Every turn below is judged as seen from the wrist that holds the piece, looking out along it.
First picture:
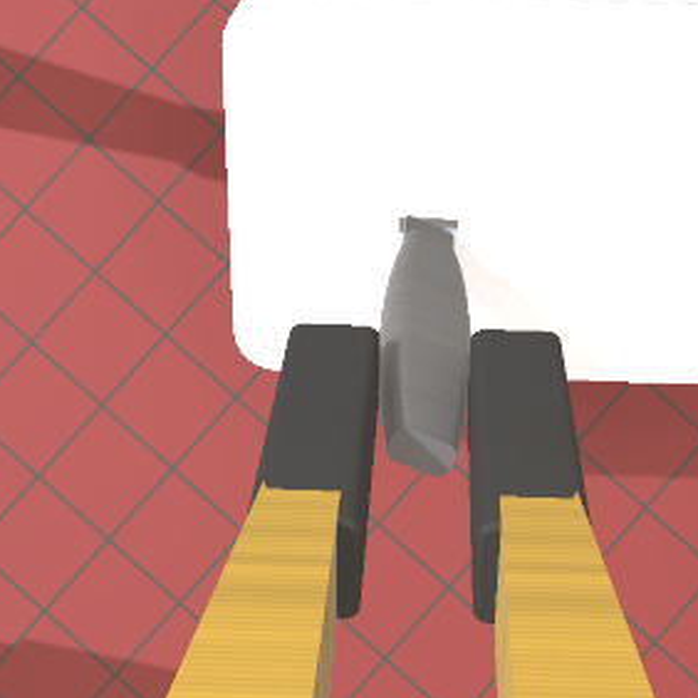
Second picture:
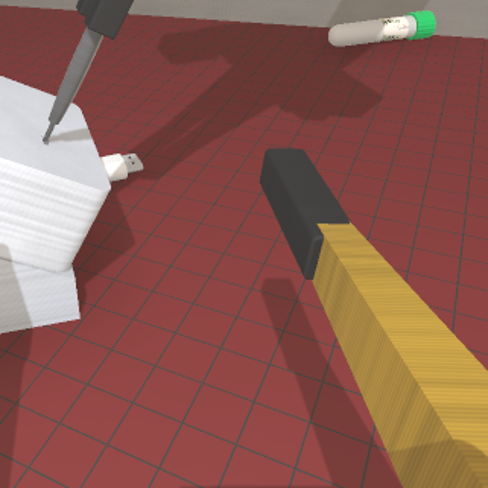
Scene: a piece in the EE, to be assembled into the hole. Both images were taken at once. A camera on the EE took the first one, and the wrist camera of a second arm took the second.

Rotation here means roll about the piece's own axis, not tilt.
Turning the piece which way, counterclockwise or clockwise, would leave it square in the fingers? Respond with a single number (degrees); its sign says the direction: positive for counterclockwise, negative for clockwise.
+22

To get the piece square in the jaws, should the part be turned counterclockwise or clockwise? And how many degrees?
Counterclockwise, 22°

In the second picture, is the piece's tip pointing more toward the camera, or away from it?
Away
